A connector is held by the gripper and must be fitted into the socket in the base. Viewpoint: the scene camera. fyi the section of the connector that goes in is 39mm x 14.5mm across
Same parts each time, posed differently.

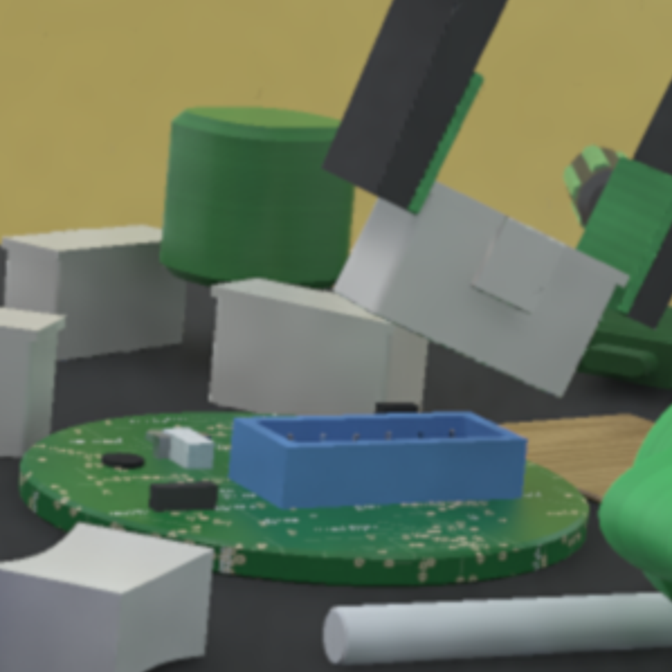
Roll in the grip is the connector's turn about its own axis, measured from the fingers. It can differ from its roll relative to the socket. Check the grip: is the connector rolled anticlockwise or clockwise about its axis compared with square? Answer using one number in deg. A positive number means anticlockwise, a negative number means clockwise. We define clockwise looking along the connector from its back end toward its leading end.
0

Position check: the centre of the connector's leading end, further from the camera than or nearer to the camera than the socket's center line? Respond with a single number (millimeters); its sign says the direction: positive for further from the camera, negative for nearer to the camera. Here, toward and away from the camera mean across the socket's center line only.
-13

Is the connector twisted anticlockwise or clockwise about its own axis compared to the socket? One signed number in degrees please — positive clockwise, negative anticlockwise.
1

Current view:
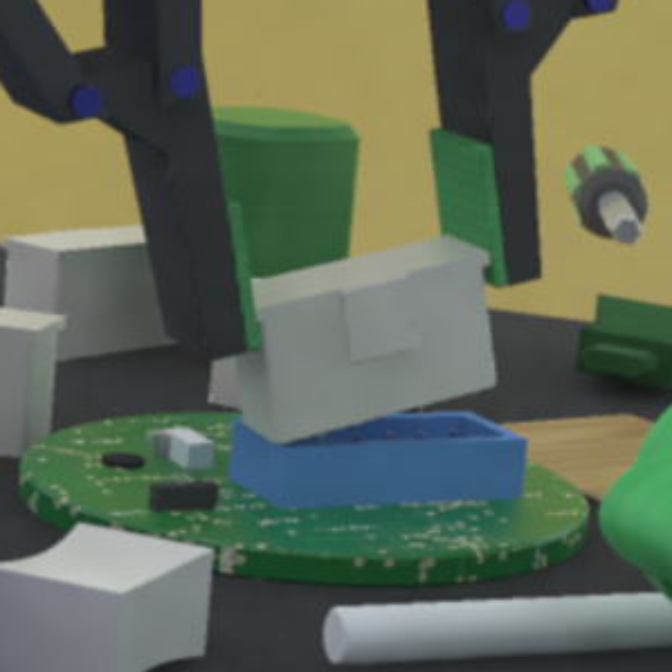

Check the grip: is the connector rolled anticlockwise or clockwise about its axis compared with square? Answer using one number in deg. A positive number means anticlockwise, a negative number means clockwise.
0

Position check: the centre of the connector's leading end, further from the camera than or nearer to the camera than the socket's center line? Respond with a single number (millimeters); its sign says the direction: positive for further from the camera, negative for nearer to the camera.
-6

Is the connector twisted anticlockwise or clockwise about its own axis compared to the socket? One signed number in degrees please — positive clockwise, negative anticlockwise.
3

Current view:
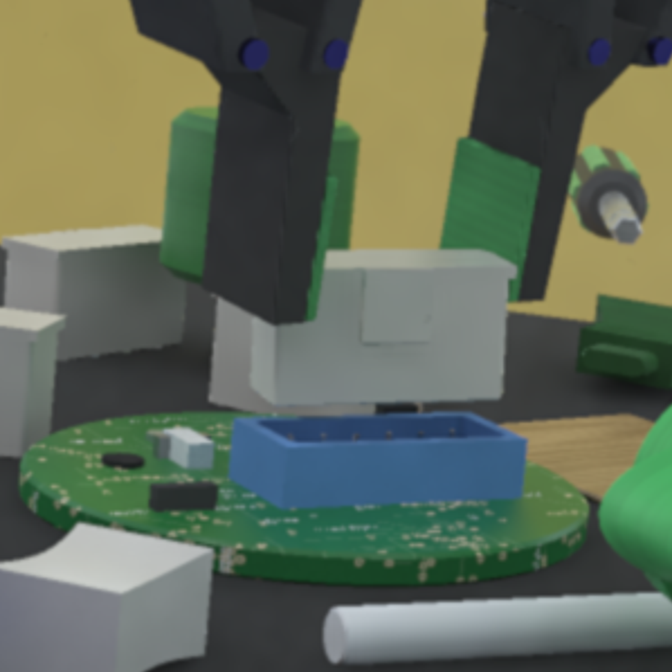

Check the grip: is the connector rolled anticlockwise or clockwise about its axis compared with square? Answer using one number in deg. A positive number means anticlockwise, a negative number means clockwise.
-22

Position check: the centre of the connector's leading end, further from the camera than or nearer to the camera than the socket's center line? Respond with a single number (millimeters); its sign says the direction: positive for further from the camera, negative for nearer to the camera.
3

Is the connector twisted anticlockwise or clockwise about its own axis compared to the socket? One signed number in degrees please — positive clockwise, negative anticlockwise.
10

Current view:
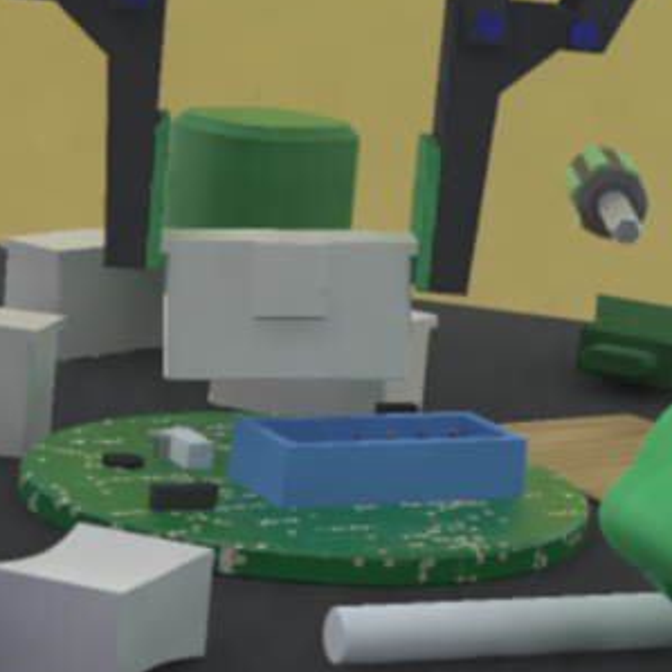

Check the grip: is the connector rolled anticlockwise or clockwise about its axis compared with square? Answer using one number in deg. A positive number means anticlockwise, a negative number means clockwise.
0

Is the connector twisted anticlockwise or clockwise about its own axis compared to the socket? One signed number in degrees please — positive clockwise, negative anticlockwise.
24

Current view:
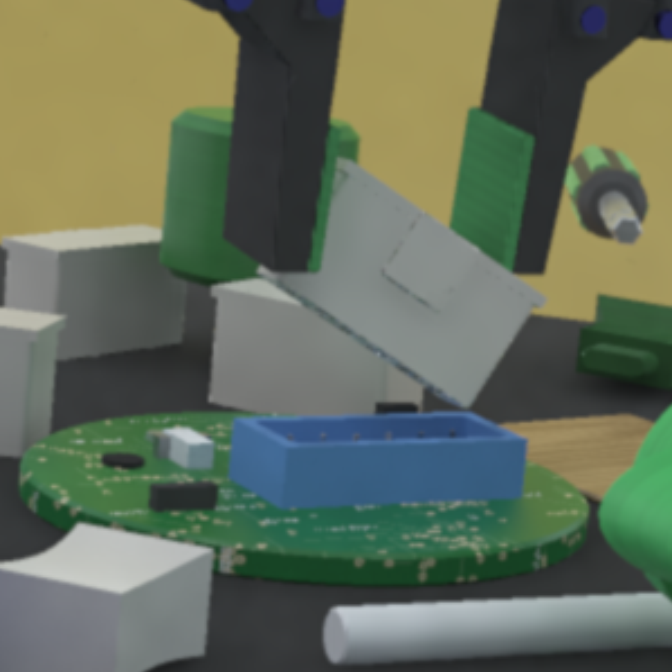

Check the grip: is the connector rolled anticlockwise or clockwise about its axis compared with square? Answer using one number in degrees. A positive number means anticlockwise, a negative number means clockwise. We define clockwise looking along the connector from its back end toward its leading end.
-15

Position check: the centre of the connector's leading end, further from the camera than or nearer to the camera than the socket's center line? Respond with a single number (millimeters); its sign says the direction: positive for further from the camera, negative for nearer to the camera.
3

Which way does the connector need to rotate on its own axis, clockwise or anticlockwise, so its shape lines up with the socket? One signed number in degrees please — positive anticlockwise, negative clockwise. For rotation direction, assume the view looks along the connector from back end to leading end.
14

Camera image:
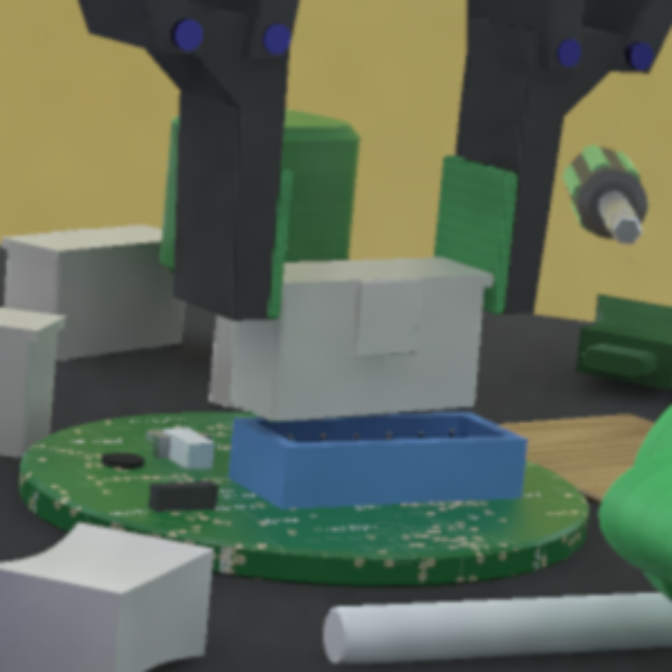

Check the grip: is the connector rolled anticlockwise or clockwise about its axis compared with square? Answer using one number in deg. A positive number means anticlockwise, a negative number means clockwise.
0

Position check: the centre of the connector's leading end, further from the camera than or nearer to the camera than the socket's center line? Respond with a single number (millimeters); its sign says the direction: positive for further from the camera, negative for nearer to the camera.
1

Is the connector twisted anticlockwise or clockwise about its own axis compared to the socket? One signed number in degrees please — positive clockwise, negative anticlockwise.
-5

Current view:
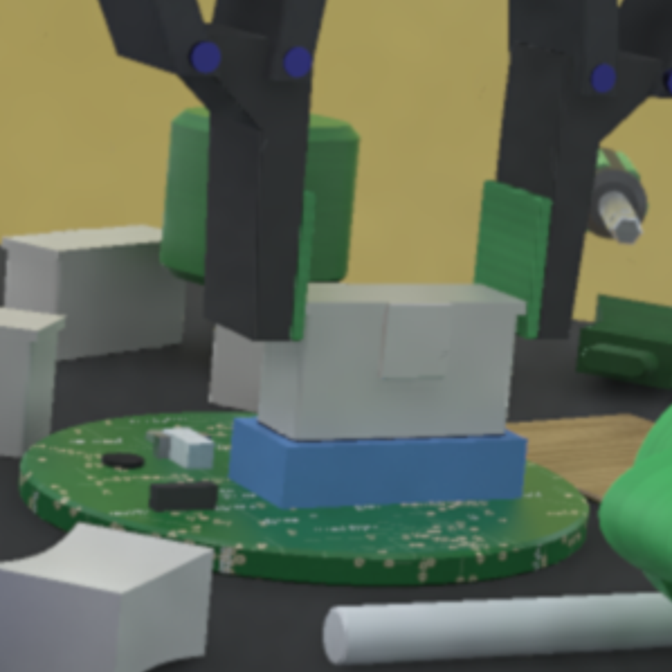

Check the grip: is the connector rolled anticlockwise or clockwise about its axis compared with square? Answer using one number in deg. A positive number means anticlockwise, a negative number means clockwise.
0

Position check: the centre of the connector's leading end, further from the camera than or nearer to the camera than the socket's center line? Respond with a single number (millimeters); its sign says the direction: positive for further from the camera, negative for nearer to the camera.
0

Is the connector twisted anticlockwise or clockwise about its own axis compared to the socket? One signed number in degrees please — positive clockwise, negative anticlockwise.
0

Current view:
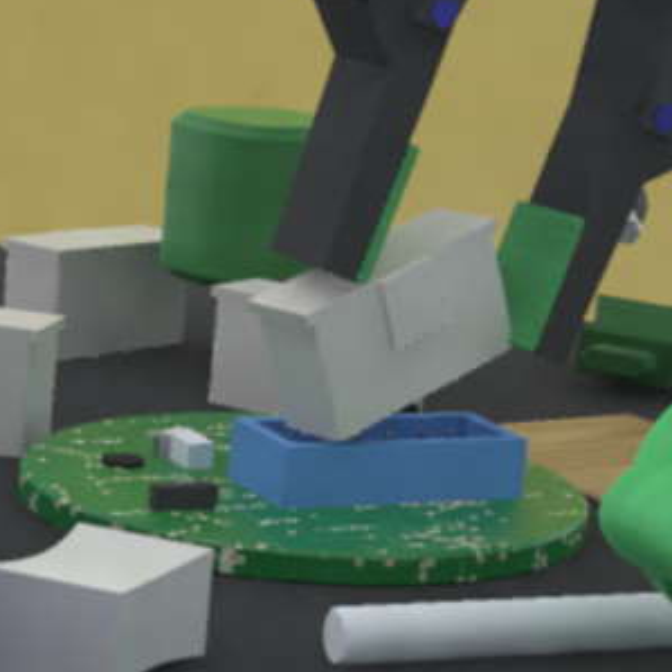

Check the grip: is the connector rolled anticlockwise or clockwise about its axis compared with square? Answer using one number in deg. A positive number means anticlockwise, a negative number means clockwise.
13

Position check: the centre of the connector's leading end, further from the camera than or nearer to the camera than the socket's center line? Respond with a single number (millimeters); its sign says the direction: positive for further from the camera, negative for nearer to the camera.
0

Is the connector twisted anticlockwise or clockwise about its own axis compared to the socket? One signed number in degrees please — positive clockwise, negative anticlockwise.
-12
